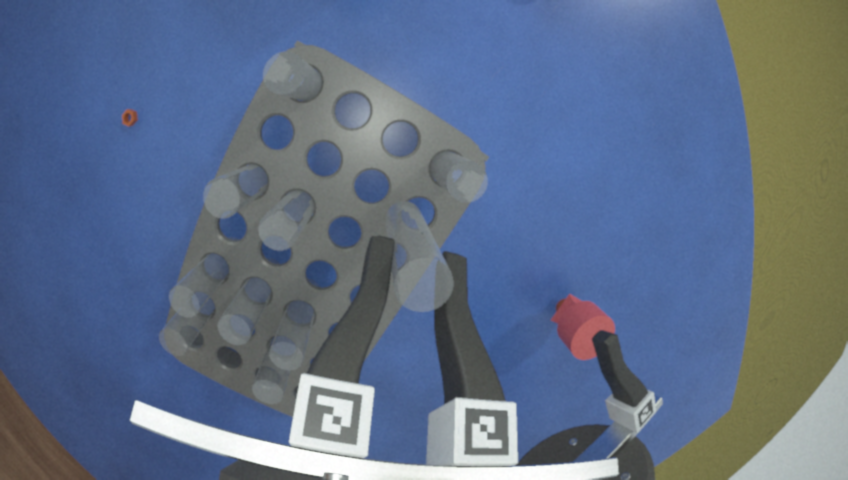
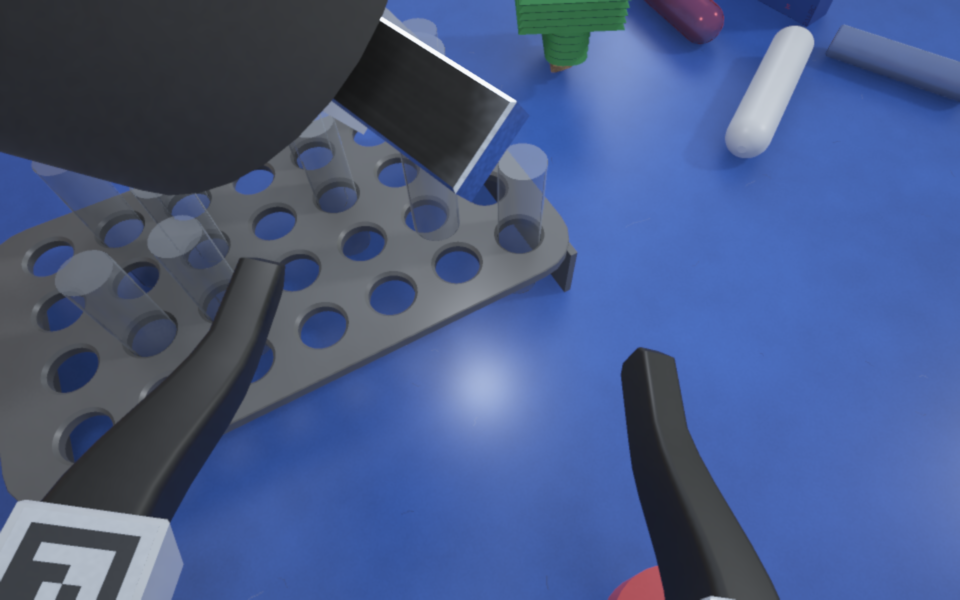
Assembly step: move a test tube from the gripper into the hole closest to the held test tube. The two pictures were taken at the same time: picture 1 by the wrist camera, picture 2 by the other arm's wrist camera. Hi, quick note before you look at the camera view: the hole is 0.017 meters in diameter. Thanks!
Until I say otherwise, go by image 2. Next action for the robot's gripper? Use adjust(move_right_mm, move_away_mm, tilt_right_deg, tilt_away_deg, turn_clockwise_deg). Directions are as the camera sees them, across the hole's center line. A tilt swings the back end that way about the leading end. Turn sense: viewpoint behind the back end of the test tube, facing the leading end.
adjust(5.5, -7.1, 0, 0, 0)
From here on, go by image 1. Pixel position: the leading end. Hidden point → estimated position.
[403, 218]
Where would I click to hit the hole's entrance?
[418, 214]
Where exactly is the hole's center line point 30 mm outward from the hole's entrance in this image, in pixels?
[427, 232]
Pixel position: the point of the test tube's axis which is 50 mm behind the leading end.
[415, 258]
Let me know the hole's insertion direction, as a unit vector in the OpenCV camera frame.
[-0.13, -0.32, 0.94]
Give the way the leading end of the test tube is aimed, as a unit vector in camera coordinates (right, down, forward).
[-0.13, -0.32, 0.94]
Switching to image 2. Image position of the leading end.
[437, 224]
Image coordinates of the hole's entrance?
[457, 262]
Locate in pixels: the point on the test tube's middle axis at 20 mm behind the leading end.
[431, 185]
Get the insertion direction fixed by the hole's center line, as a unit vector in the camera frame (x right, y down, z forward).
[0.03, 0.52, 0.85]
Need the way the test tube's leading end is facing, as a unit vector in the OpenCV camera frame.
[0.03, 0.52, 0.85]
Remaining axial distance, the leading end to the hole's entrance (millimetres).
15.0 mm
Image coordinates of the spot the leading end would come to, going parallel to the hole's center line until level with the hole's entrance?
[440, 249]
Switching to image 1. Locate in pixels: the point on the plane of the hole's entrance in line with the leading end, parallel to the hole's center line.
[401, 210]
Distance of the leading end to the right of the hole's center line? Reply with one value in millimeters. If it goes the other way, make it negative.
-7.2
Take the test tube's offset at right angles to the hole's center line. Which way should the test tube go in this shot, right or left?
It should go right.
